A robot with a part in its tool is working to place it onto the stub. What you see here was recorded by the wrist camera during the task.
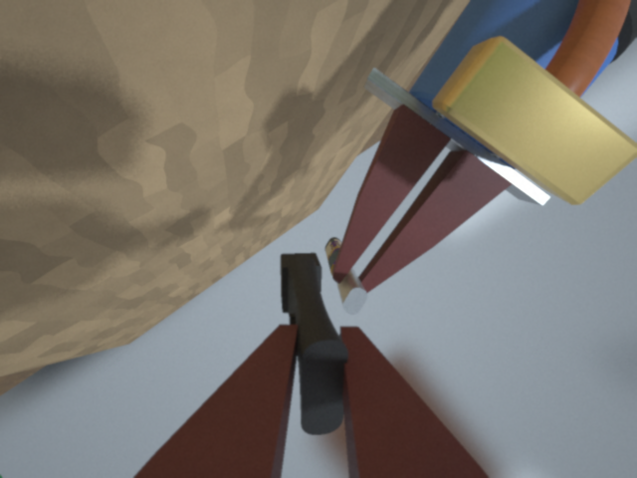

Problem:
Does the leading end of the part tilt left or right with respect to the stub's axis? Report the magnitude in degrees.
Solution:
left, 6°
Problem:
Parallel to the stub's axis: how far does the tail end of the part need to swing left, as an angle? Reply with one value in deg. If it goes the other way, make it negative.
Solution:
6
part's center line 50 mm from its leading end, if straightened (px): (291, 318)
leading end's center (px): (298, 274)
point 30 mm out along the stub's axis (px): (365, 327)
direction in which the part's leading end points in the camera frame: [-0.16, -0.33, 0.93]
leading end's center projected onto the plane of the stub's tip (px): (298, 271)
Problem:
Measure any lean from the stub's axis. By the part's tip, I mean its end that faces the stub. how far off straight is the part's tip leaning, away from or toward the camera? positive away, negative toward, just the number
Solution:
-12°
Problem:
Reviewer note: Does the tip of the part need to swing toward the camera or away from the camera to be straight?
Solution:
The tip needs to swing 12° away from the camera.
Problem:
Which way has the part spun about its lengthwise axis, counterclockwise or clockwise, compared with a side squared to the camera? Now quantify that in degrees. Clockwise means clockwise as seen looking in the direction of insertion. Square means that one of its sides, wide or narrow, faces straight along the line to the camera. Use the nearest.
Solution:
clockwise, 12°
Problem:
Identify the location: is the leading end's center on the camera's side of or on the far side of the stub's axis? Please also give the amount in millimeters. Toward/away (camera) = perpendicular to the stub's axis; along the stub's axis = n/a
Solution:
camera's side, 21 mm
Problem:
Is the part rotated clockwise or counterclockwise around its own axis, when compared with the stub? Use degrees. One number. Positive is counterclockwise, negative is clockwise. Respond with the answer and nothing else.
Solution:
29
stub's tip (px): (355, 301)
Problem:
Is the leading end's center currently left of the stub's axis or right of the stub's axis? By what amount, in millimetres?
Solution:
left, 26 mm
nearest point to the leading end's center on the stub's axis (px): (356, 305)
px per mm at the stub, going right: 2.0
